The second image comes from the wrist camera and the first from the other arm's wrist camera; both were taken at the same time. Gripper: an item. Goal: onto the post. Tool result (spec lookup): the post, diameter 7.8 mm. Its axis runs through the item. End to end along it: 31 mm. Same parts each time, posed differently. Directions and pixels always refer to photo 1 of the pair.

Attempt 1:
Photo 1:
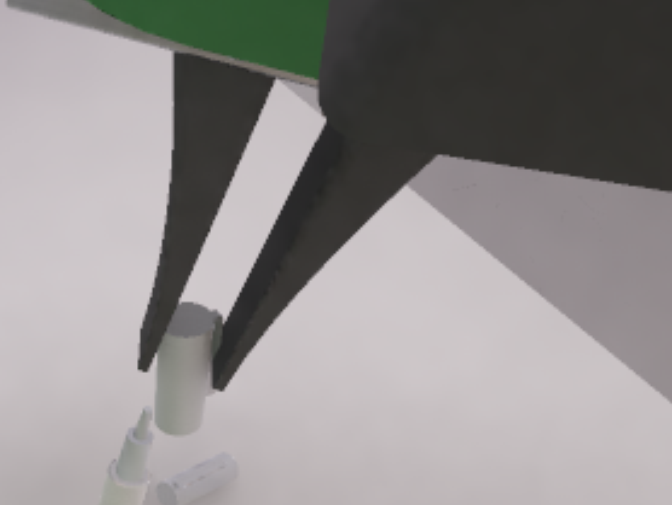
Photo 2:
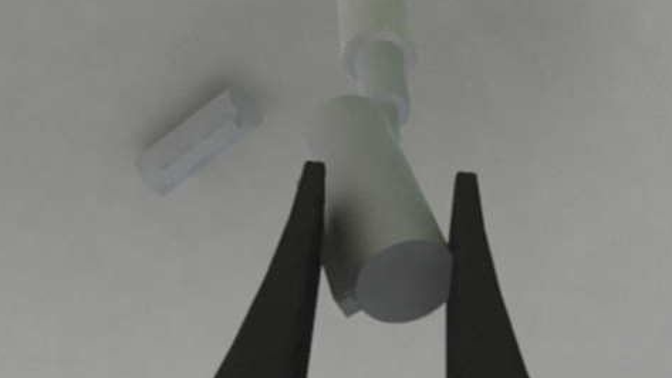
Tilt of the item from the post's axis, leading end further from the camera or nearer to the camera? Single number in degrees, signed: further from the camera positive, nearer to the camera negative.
4.4
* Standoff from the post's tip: 4 mm

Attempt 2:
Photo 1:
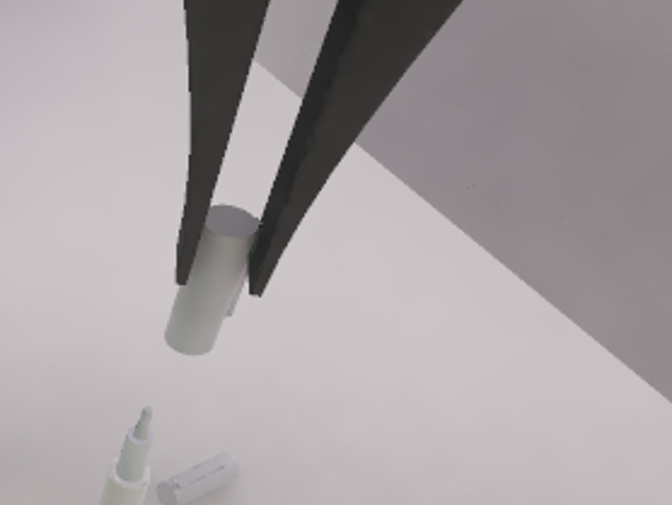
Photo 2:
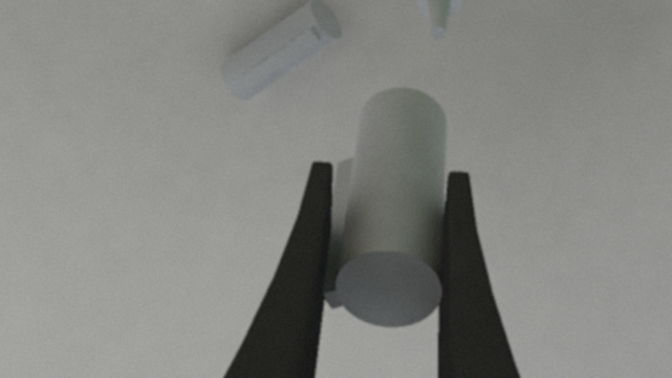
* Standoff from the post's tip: 23 mm
